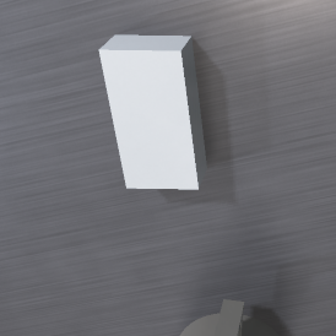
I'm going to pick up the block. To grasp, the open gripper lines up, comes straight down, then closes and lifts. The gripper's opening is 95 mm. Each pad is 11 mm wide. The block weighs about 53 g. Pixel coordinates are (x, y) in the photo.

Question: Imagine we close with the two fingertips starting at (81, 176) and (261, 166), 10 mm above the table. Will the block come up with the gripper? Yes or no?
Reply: Yes
